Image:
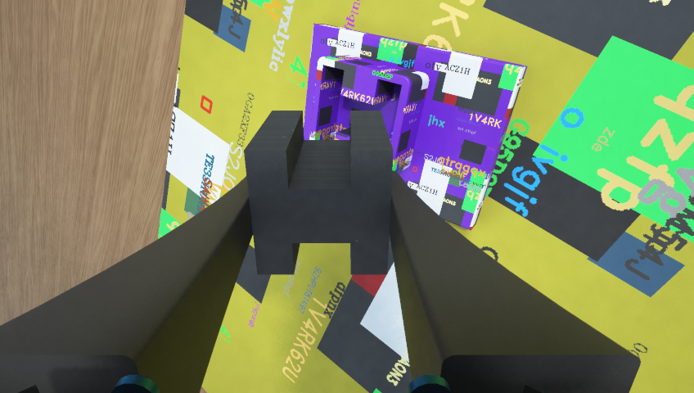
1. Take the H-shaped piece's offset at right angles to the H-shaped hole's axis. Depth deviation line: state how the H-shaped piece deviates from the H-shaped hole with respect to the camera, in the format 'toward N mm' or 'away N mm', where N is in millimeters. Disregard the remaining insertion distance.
toward 4.4 mm

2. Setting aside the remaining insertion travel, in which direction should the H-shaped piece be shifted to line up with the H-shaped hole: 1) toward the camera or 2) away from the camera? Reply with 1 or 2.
2

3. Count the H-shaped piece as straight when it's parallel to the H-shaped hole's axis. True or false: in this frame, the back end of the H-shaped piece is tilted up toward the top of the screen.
False

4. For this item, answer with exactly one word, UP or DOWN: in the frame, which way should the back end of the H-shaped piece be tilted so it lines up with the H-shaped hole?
UP

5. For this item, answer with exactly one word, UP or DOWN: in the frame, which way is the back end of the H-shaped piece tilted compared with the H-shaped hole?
DOWN

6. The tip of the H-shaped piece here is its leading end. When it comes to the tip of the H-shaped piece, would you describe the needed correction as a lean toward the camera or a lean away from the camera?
Toward

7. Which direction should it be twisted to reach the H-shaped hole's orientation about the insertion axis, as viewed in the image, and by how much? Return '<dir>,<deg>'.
clockwise,9

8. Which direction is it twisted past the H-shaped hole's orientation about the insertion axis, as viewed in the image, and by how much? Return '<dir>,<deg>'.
counterclockwise,9

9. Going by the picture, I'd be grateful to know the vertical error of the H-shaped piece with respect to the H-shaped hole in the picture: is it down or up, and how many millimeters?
Down, 12.6 mm
